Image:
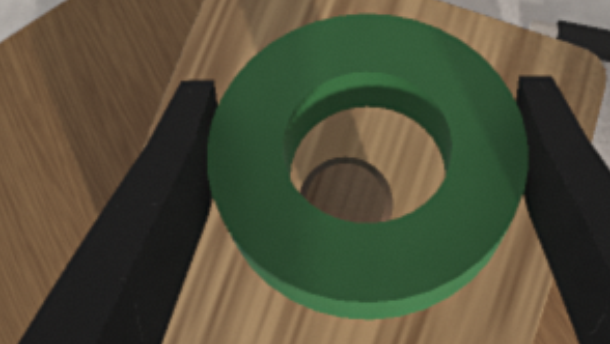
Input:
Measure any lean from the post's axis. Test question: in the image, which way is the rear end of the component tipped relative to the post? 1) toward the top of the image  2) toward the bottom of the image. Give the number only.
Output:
1
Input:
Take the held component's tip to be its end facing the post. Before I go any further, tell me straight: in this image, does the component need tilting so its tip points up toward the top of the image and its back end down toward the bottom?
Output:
Yes
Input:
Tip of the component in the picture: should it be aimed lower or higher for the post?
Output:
higher
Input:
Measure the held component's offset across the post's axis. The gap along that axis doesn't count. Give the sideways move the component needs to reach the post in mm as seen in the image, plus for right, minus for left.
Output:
-5 mm
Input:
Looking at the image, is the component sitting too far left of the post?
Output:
No
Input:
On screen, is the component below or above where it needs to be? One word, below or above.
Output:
above
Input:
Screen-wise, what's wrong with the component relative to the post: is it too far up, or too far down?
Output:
It's too far up on the screen.
